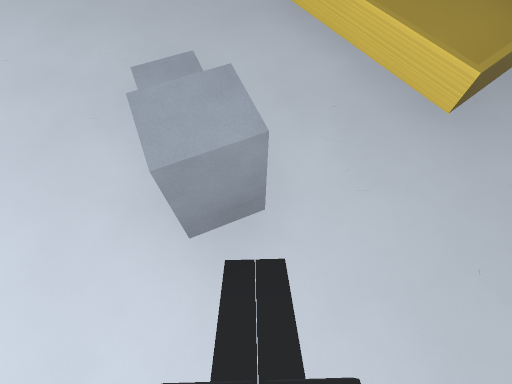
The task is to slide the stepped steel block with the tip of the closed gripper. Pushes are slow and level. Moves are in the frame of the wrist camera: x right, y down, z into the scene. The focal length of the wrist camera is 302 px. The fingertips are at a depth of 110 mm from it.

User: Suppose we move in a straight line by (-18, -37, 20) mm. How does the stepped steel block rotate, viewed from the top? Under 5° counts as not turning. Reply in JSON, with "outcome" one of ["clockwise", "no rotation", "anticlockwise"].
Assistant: {"outcome": "no rotation"}

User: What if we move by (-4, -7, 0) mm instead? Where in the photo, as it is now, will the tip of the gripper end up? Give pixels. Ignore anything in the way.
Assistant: (243, 252)
